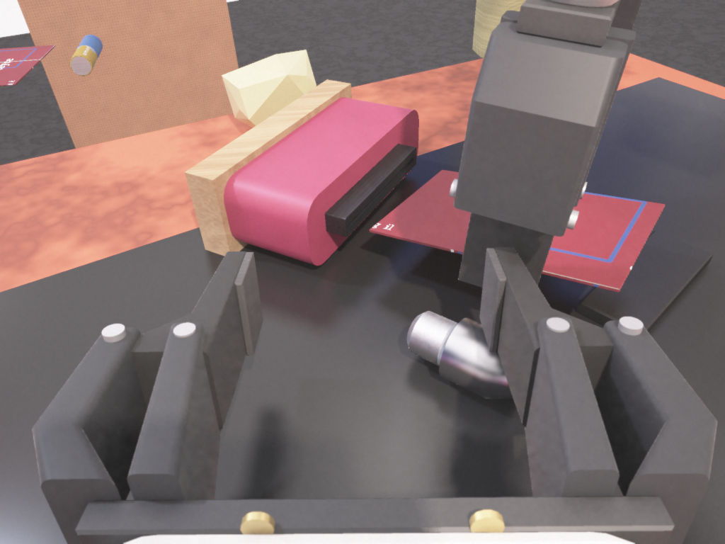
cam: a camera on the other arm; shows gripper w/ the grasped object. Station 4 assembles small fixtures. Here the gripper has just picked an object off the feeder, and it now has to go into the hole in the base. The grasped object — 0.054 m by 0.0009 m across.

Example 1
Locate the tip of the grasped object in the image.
[408, 198]
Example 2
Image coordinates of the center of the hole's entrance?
[384, 188]
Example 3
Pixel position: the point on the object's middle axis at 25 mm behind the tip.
[465, 209]
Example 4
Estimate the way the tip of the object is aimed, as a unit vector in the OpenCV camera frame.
[-0.81, -0.24, 0.54]
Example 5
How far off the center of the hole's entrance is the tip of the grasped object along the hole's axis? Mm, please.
10.5 mm
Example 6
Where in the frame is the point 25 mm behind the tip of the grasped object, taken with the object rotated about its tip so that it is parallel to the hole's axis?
[468, 213]
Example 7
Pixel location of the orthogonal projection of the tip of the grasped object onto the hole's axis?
[408, 194]
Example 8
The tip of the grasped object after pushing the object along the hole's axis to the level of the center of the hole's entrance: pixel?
[384, 192]
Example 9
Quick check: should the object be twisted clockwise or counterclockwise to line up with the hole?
counterclockwise
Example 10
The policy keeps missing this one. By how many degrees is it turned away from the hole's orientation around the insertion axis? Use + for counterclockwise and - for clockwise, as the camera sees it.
-2°
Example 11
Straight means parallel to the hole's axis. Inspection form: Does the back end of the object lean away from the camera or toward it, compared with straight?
The back end leans 10° toward the camera.
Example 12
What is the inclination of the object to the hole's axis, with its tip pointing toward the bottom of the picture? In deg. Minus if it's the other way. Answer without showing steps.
3
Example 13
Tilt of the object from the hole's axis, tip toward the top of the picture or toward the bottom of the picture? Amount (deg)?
down, 3°
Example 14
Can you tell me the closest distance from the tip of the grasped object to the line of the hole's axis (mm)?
1.7 mm
